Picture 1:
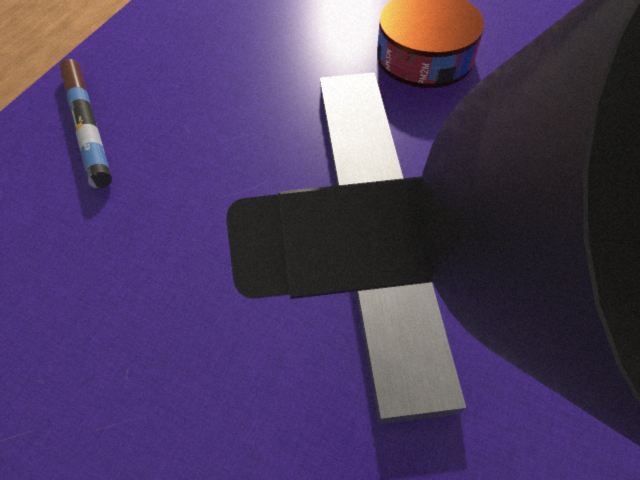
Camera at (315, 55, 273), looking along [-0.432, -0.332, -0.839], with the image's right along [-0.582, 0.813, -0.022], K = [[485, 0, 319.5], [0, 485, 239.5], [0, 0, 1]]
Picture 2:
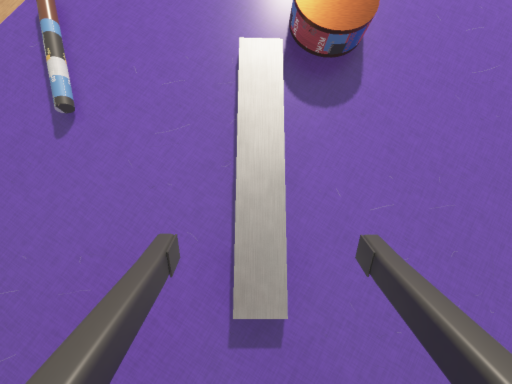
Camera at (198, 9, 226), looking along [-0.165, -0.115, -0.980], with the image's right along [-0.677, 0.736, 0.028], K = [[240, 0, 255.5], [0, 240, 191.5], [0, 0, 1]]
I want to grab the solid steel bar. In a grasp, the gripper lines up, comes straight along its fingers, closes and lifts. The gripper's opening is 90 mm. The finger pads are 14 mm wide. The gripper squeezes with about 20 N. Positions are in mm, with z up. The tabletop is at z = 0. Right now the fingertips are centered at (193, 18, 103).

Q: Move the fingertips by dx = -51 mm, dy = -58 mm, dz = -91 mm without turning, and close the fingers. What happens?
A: It's held firmly, and lifts cleanly.
